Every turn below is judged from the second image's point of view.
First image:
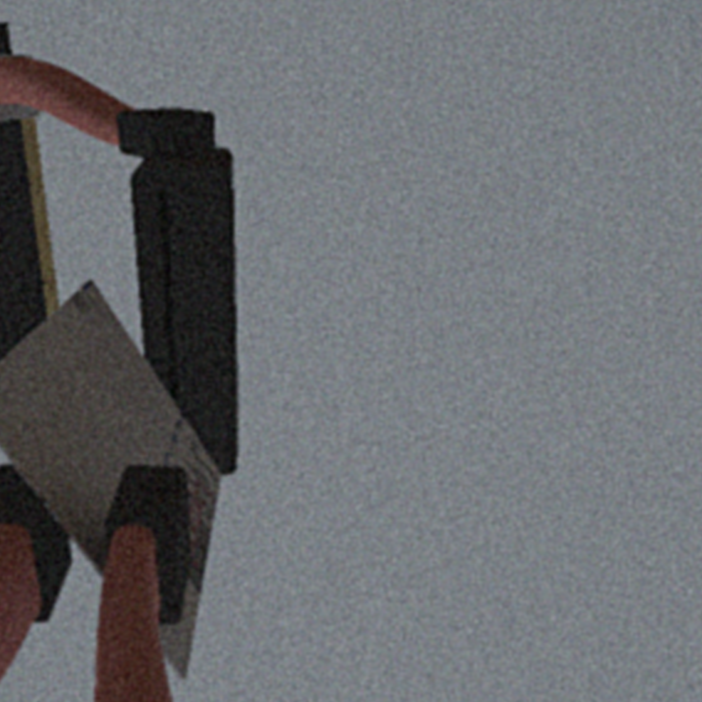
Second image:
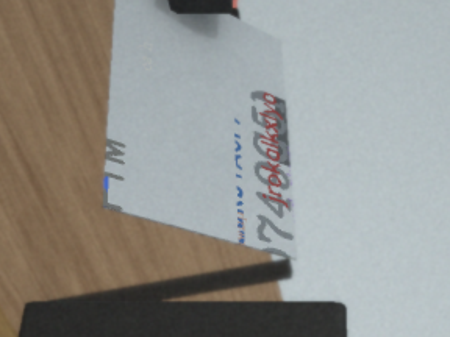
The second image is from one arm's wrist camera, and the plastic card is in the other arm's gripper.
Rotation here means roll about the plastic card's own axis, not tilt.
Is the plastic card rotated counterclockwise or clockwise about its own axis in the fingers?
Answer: clockwise
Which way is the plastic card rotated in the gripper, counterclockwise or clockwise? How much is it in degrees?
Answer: clockwise, 31 degrees
